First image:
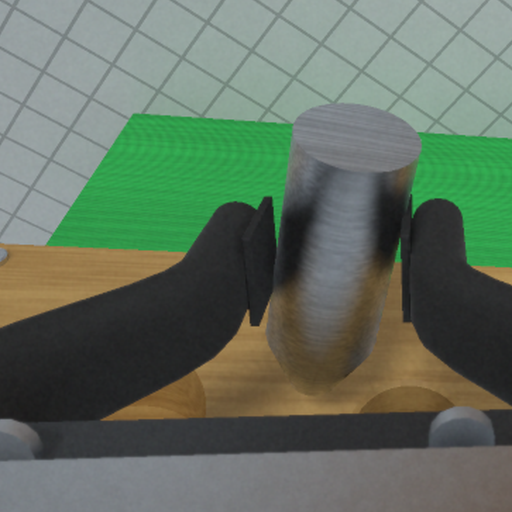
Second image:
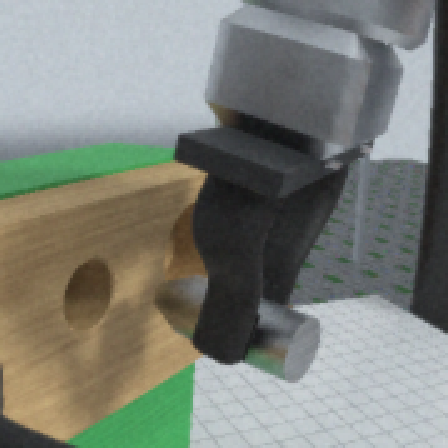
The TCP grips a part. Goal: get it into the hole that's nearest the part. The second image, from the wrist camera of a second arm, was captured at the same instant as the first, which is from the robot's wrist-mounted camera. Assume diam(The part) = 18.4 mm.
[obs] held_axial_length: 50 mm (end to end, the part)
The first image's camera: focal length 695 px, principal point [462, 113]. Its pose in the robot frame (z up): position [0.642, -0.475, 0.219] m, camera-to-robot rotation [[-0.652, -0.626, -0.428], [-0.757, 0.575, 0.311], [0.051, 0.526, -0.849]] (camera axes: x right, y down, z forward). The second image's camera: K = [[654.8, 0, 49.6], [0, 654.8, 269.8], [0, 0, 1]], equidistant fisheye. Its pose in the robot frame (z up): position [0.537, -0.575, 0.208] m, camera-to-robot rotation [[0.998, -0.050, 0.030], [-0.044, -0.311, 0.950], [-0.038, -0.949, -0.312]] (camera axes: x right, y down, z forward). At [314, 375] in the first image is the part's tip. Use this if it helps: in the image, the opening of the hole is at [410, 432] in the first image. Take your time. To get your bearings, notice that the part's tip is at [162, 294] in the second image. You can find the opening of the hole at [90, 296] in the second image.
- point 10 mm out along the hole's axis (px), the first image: [415, 399]
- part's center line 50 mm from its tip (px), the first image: [358, 137]
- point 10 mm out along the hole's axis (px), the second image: [116, 303]
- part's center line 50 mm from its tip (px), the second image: [302, 350]
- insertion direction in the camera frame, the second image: [-0.71, -0.19, 0.68]
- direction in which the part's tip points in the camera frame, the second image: [-0.63, -0.27, 0.73]
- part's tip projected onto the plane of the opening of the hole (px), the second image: [128, 285]
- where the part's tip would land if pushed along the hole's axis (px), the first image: [313, 422]

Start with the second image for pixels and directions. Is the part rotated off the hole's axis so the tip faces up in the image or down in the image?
up

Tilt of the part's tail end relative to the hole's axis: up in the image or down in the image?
down

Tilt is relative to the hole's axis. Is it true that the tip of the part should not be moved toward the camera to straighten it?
No

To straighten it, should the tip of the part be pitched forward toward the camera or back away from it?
The tip should be pitched forward toward the camera.

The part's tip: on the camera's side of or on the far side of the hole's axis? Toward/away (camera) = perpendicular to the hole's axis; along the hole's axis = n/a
far side

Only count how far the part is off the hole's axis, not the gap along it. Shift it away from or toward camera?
Toward
